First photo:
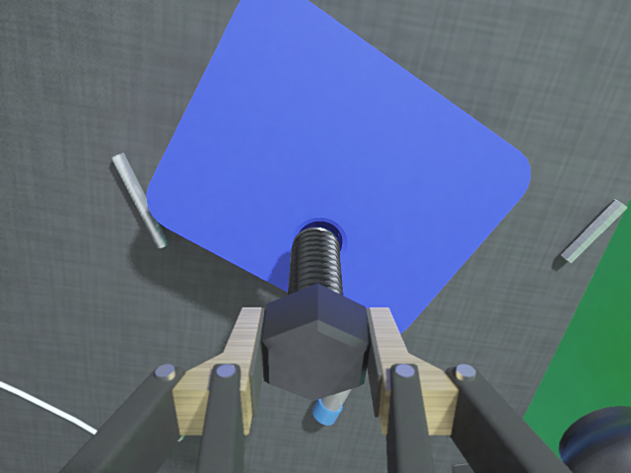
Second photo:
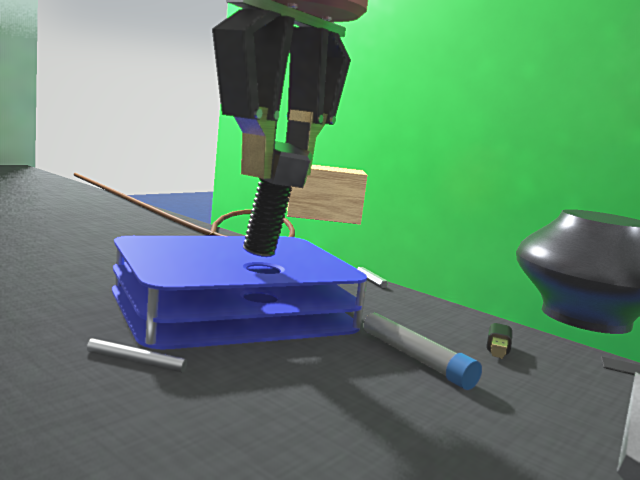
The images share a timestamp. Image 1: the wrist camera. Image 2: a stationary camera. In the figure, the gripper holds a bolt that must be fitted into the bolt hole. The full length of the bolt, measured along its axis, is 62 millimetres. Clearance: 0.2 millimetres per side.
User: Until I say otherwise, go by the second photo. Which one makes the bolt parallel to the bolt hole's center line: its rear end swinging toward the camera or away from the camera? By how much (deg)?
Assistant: away, 6°

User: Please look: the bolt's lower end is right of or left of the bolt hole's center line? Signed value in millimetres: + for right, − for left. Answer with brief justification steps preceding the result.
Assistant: Tip at (258, 250), bolt hole at (263, 267)
Gap along the axis ≈ 9.7 mm
Pushed straight in, it lands at (257, 266)
Its miss has a component of 6.8 px left
Scale that way ≈ 1.74 px/mm
Offset = 6.8 / 1.74 = 3.9 mm
So: -3.9
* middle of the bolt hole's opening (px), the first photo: (319, 243)
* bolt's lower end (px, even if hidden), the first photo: (315, 245)
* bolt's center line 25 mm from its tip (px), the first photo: (315, 286)
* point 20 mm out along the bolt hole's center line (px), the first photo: (319, 265)
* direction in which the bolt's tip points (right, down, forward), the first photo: [0.00, -0.57, 0.82]
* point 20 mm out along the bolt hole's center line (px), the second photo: (267, 234)
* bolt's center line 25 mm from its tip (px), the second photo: (269, 210)
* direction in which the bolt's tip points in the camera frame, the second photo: [-0.26, 0.92, 0.30]
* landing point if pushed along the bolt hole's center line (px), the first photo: (315, 236)

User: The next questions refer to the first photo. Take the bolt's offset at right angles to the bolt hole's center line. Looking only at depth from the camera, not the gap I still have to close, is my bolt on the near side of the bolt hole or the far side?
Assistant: It's on the near side.

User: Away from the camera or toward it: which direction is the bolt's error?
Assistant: Toward the camera.

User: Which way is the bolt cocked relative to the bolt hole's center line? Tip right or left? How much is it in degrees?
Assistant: 0°

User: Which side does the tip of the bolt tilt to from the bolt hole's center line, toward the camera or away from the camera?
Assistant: toward

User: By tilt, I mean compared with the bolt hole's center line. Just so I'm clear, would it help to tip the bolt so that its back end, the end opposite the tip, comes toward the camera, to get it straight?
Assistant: Yes
